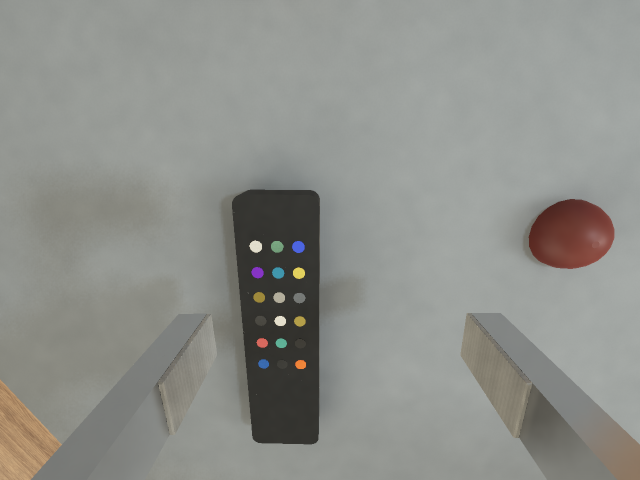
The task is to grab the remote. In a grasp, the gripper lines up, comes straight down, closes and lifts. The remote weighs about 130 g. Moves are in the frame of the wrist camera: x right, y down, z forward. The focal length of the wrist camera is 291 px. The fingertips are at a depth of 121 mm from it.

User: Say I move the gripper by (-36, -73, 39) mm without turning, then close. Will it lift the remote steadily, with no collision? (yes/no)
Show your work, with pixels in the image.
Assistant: Open fingertips: (175, 179) and (362, 177)
Their height above the table: 12 mm
Way in: clear.
The fingers overlap it by 7 mm from their tips.
They meet a corner or a slope.
That's too steep for friction to hold.
Answer: no

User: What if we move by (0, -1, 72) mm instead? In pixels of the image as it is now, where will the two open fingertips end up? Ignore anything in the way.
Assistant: (253, 298) and (409, 297)

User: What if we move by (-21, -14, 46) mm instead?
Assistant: (206, 284) and (385, 283)

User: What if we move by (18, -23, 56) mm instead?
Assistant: (276, 266) and (446, 265)

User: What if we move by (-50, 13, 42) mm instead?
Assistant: (152, 333) and (335, 333)

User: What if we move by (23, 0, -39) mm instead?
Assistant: (246, 378) and (614, 379)

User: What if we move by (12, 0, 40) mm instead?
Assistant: (261, 311) and (449, 310)

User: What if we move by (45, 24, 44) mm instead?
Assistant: (320, 351) and (504, 351)
